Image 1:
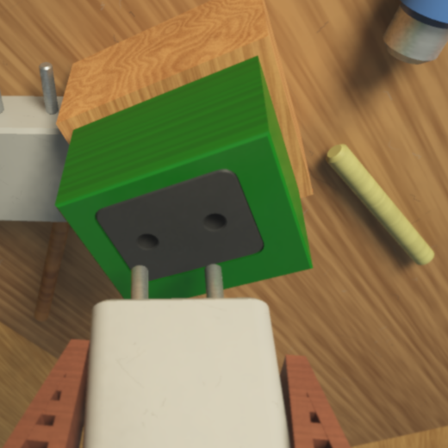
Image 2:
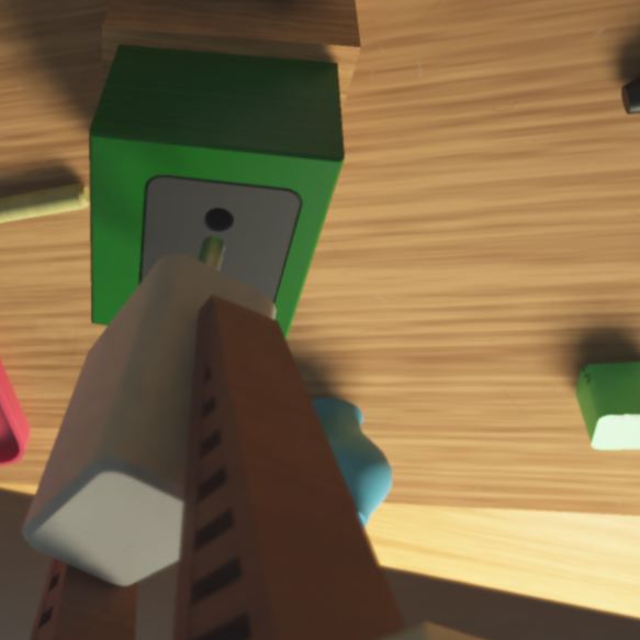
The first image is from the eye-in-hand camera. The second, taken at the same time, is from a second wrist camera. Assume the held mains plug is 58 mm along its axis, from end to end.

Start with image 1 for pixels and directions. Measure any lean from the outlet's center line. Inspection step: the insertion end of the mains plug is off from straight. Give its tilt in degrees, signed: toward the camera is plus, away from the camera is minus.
4°

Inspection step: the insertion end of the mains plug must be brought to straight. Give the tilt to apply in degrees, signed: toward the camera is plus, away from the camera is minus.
-4°

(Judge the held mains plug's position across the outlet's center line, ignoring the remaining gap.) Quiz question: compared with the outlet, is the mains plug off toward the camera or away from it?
Away from it

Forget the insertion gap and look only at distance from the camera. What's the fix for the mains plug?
Move it toward the camera.

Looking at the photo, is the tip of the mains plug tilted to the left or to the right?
To the left.

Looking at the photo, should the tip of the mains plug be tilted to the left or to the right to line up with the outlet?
To the right.

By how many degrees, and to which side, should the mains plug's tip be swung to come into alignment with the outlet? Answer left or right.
3 degrees, right

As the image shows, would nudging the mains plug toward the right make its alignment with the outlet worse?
No

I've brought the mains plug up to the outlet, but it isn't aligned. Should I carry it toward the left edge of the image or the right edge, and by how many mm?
The right edge, 0.8 mm

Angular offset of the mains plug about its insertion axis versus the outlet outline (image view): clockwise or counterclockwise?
clockwise

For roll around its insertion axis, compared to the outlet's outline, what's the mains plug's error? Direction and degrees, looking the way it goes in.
Clockwise 23°

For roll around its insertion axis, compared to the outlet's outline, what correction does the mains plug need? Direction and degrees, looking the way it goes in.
Counterclockwise 23°
